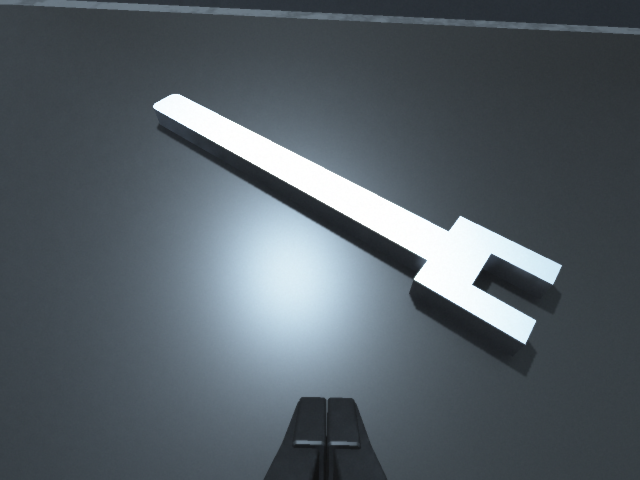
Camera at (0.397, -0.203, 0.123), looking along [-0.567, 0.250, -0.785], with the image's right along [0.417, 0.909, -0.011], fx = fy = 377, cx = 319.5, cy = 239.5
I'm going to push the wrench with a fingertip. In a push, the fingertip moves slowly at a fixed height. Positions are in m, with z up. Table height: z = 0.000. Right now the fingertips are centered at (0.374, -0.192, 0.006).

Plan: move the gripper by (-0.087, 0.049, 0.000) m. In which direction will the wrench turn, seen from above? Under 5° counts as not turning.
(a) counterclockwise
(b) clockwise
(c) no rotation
a
